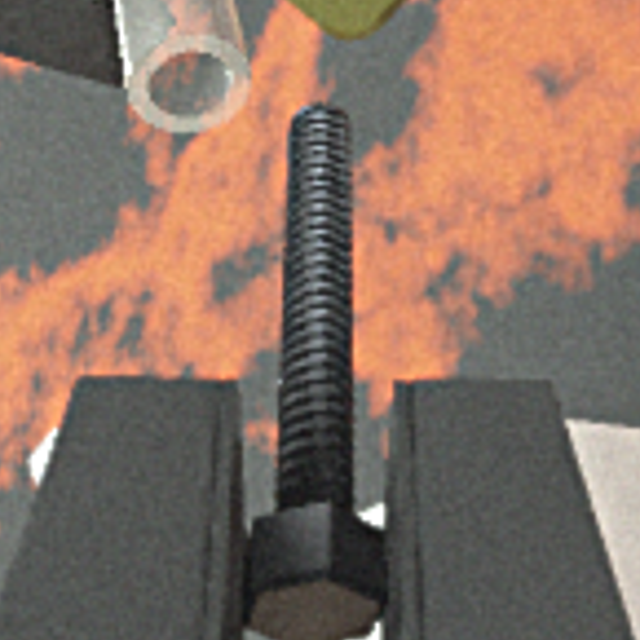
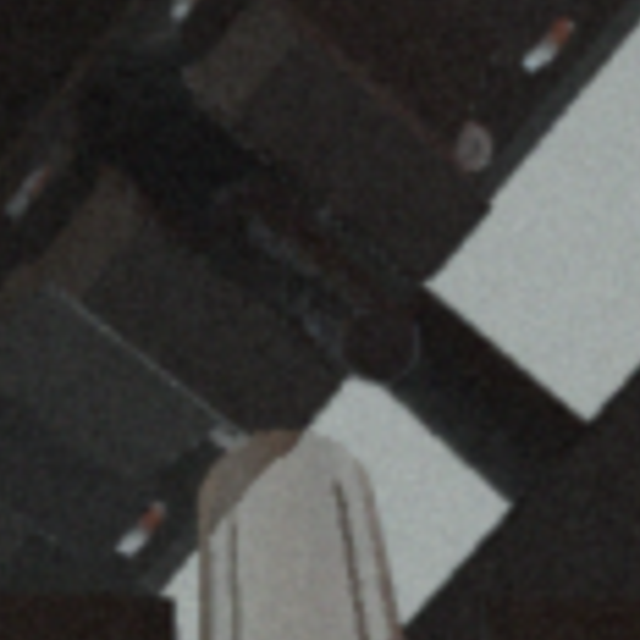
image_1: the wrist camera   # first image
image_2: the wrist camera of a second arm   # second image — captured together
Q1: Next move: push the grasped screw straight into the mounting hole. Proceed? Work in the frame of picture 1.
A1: No. Swing the grasped screw's tail end 11 degrees right, pivoting on its tip. Move the grasped screw 7 mm left and 2 mm towards the camera. Then push it straight in.
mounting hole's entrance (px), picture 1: (190, 84)
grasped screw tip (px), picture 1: (319, 124)
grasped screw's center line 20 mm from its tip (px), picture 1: (316, 379)
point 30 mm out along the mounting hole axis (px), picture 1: (268, 476)
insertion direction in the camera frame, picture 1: [-0.22, -0.68, 0.70]
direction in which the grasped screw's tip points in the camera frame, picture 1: [-0.03, -0.70, 0.71]
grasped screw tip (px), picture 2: (380, 344)
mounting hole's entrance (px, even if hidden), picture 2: (287, 509)
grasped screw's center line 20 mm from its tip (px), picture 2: (297, 262)
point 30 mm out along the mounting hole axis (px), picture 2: (263, 279)
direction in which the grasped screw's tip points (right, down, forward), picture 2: [0.22, 0.25, -0.94]
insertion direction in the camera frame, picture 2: [0.09, 0.39, -0.92]
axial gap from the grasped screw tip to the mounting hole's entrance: 4 mm
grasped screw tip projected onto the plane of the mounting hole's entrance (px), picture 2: (390, 383)
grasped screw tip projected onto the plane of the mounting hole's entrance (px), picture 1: (306, 80)
